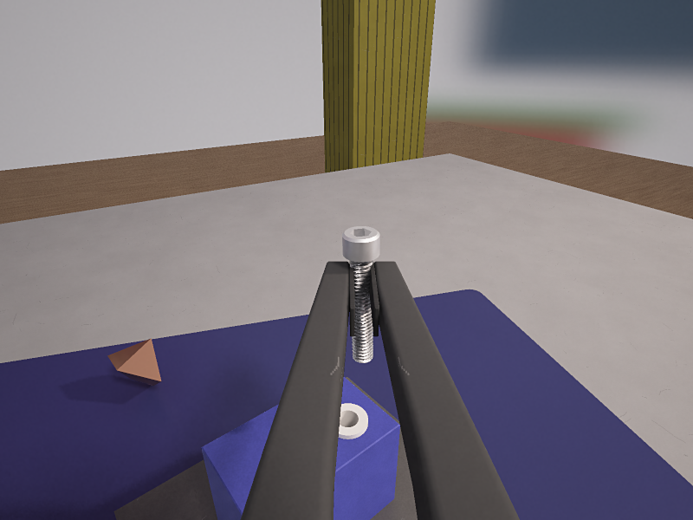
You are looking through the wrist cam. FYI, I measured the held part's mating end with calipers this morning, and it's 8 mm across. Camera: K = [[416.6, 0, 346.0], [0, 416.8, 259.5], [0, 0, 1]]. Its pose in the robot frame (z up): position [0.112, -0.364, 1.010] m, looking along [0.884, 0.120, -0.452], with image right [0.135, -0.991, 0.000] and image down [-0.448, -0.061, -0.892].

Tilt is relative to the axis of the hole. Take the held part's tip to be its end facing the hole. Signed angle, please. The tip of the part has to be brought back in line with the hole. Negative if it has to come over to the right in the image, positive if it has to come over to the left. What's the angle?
1.7°
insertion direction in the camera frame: [0.00, 0.89, 0.45]
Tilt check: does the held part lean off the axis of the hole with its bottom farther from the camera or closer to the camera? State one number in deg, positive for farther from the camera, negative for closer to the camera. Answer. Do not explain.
0.5
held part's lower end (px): (362, 356)
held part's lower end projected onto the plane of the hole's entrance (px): (361, 420)
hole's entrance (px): (347, 418)
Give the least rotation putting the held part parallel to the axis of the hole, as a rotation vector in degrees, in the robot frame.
[2, 1, 0]
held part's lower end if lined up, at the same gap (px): (348, 354)
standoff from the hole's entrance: 34.2 mm
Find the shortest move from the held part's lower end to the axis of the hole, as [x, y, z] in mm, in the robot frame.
[0.4, 5.7, 0.0]
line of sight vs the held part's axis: 49.6°
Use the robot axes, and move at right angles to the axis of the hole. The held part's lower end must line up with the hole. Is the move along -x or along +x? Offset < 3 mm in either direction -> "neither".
neither
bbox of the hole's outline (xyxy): [337, 410, 358, 427]
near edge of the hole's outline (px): (347, 427)
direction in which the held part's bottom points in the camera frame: [0.03, 0.89, 0.46]
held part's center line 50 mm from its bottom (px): (360, 237)
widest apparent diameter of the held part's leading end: 20 px
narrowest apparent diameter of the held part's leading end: 13 px
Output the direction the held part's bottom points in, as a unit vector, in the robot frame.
[0.01, -0.03, -1.00]
